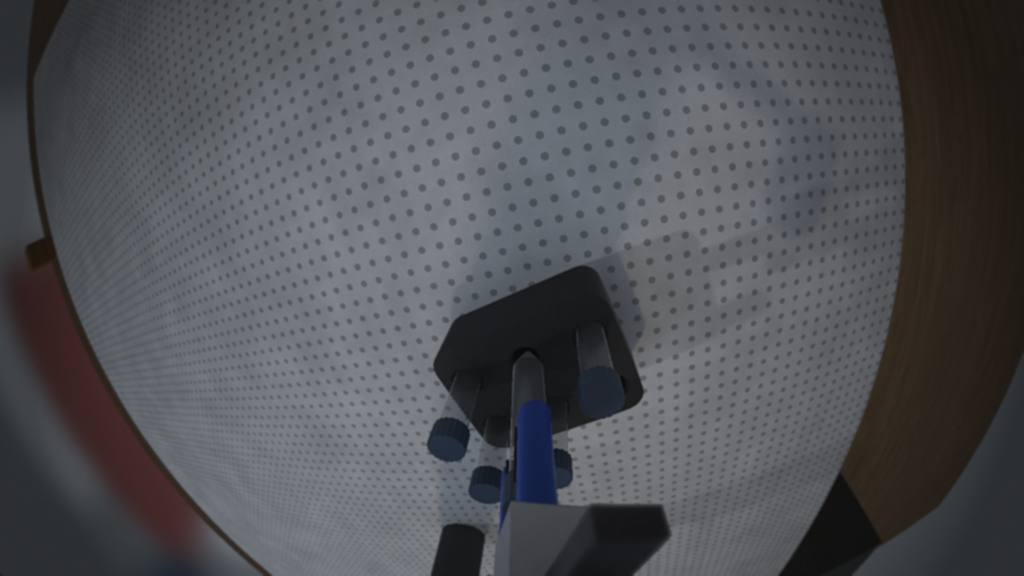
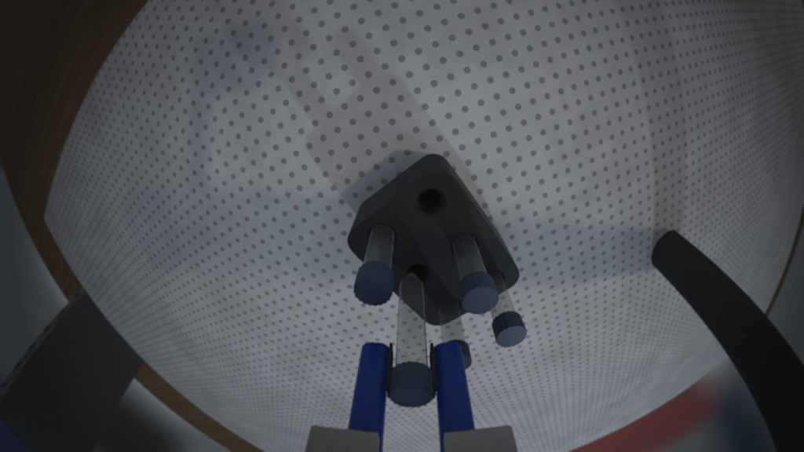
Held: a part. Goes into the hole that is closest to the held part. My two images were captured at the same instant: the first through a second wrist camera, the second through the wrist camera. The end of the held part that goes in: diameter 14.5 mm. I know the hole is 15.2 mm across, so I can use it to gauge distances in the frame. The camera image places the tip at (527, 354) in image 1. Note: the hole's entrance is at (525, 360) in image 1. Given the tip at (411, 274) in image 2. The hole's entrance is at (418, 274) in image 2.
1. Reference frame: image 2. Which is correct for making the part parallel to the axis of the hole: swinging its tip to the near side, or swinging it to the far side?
near side
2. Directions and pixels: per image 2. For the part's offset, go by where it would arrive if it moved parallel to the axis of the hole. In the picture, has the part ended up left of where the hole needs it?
Yes
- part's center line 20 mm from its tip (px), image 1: (528, 377)
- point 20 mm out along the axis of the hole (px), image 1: (523, 383)
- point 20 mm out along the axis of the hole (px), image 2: (418, 294)
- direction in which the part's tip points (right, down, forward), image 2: [0.00, -0.39, 0.92]
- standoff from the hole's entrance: 0.3 mm
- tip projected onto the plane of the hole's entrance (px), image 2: (411, 274)
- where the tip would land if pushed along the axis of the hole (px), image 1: (527, 354)
